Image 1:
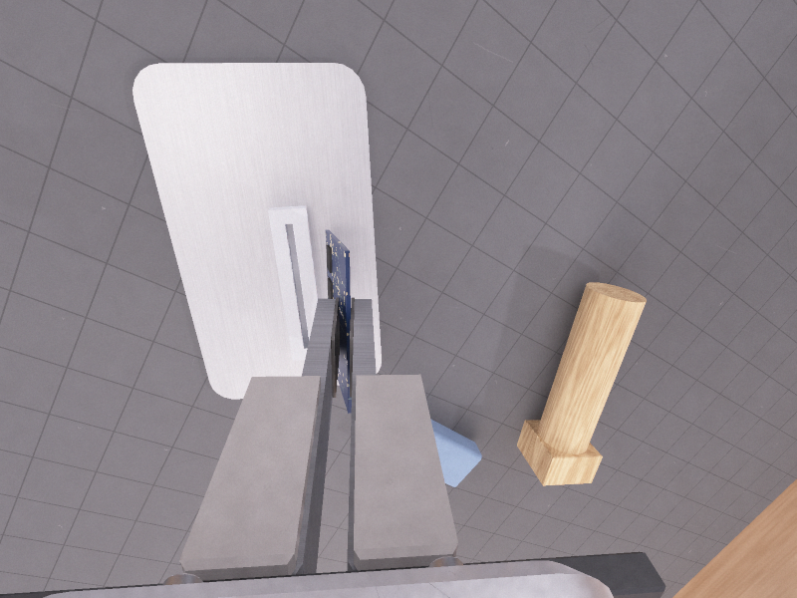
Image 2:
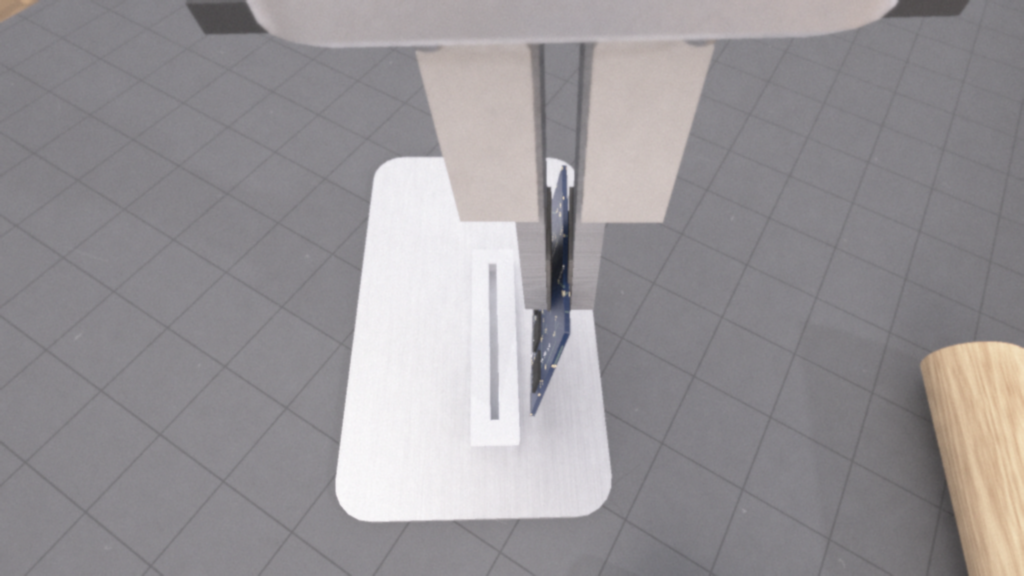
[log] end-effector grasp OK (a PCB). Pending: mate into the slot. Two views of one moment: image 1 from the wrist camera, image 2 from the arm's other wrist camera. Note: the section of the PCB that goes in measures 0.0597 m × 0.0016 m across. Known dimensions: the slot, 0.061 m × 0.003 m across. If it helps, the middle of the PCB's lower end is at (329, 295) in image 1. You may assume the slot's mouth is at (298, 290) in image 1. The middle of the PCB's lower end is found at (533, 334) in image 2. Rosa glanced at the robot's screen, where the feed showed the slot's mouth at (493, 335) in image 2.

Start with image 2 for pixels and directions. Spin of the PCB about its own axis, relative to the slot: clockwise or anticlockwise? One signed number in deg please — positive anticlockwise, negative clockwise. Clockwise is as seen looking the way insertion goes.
-4
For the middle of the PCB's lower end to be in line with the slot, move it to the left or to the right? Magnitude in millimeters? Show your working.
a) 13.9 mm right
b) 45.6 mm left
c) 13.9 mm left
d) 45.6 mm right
Leading end at (533, 334), slot at (493, 335)
Gap along the axis ≈ 4.7 mm
Pushed straight in, it lands at (533, 340)
Its miss has a component of 39.5 px to the right
Scale that way ≈ 2.85 px/mm
Offset = 39.5 / 2.85 = 13.9 mm
=> c
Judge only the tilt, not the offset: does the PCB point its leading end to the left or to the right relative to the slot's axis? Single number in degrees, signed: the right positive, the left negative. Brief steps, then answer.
Leading end at (533, 334)
50 mm back along its center line: (565, 241)
If it were straight, that would be at (546, 251)
The difference has a component of 18.6 px to the right
At about 3.69 px/mm, that's 18.6 / 3.69 = 5.0 mm
Its rear end leans asin(5.0 / 50) = 6° that way, so its leading end points to the left
=> -6
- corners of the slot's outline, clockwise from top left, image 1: (285, 224), (292, 223), (310, 347), (303, 348)
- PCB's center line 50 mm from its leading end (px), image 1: (348, 337)
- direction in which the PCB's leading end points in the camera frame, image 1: [-0.30, -0.30, 0.91]
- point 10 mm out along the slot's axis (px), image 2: (494, 321)
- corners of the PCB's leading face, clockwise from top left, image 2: (533, 268), (537, 268), (534, 413), (529, 413)
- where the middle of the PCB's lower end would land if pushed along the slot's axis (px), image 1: (329, 291)
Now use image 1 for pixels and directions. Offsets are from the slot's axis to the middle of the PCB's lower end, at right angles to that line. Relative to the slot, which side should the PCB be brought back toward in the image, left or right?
Left
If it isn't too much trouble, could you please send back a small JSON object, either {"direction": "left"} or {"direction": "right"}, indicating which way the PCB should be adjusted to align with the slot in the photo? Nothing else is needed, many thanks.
{"direction": "left"}
